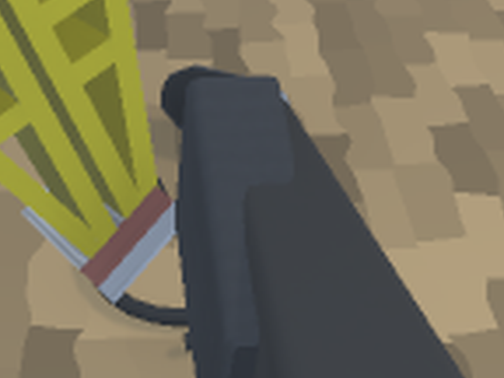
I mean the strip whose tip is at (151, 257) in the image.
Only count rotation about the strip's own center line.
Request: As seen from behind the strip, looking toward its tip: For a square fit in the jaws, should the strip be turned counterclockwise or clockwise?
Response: Counterclockwise
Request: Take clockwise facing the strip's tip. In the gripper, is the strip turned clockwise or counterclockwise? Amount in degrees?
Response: Counterclockwise, 16 deg
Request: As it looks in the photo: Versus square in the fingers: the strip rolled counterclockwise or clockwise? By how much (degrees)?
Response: Counterclockwise, 16 deg
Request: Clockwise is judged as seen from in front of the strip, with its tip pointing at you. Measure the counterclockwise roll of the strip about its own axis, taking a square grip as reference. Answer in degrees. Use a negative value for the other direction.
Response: 16
